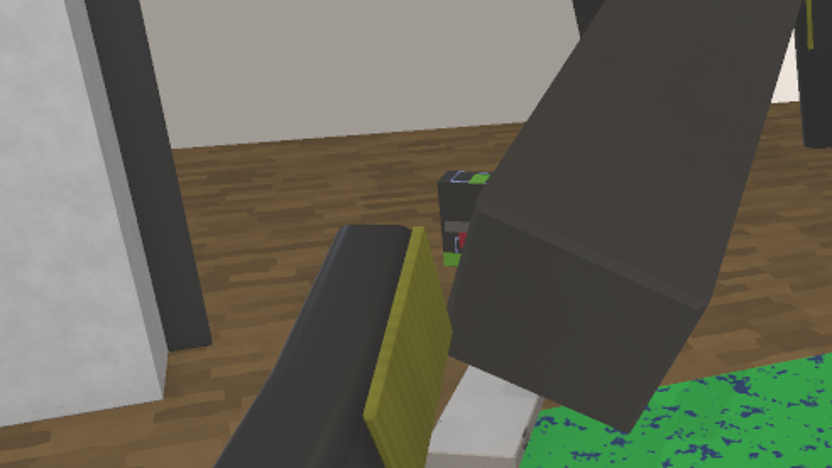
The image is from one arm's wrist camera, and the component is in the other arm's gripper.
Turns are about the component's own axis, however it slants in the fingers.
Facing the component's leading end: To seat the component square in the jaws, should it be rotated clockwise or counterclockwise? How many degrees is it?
Counterclockwise, 29°
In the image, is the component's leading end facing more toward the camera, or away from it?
Toward
